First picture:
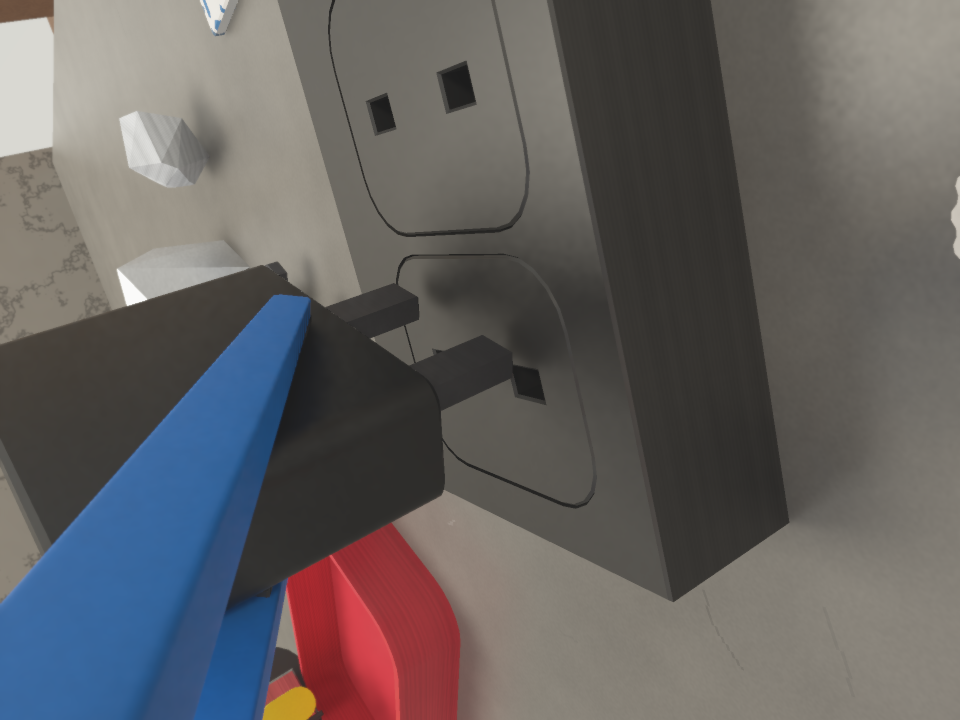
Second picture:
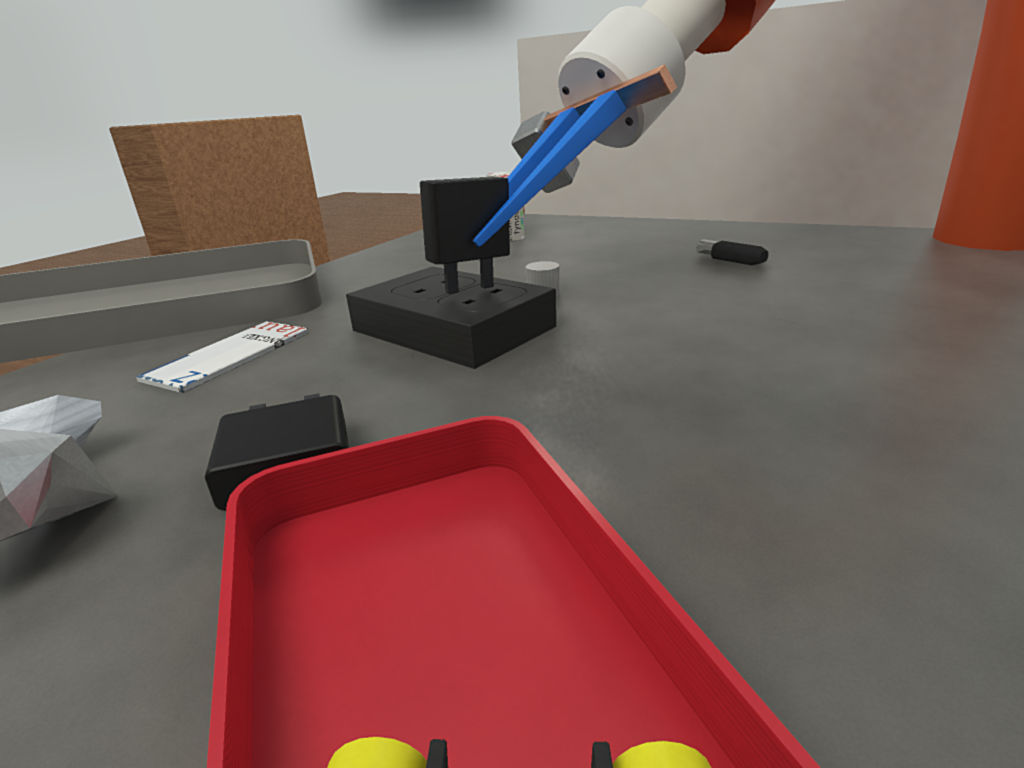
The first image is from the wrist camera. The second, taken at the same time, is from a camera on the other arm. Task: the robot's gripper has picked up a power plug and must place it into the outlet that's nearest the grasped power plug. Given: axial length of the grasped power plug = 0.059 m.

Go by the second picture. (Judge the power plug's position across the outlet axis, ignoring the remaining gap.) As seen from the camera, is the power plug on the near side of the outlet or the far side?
far

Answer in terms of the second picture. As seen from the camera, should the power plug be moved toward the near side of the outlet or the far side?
near

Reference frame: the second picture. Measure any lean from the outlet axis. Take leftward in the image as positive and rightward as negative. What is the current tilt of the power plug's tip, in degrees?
3°

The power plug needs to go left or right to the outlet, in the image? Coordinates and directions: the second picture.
Right

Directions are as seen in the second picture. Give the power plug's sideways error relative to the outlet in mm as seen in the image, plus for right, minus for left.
-6.8 mm

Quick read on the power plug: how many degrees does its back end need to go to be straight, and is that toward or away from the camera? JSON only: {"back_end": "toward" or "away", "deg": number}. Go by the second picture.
{"back_end": "toward", "deg": 3}

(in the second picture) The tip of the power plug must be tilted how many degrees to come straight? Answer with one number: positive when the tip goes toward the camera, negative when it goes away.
-3°

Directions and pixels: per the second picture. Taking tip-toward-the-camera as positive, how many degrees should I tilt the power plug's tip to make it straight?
-3 degrees
